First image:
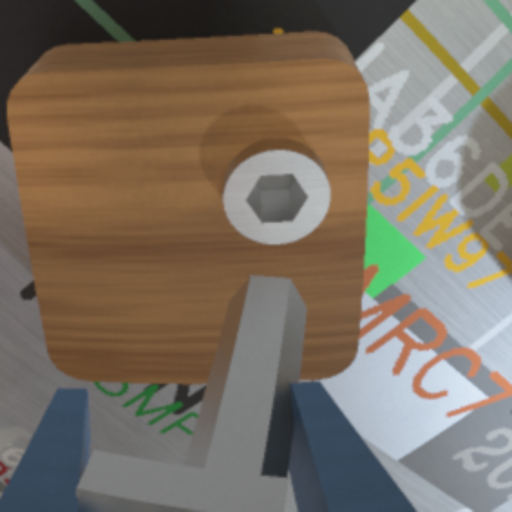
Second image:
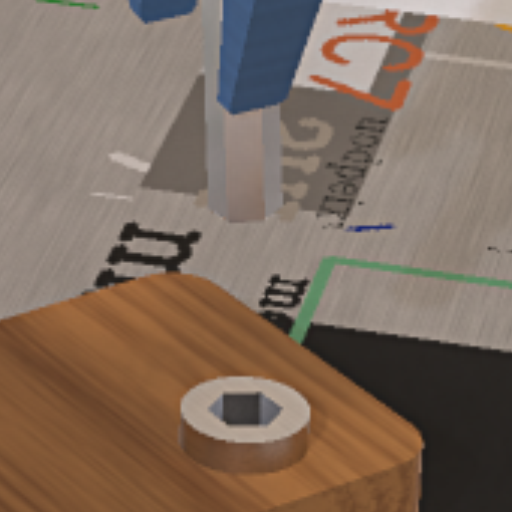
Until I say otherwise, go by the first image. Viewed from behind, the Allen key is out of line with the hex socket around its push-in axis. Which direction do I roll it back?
Counterclockwise
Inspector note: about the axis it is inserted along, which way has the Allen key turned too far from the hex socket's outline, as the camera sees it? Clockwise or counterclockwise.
clockwise
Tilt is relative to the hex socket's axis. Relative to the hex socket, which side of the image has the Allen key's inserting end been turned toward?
Right
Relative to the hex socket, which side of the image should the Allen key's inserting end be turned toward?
Left
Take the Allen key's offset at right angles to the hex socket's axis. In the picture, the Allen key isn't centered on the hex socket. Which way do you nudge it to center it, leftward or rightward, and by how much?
Rightward, 2 mm
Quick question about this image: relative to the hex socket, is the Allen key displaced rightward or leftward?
It's displaced leftward.
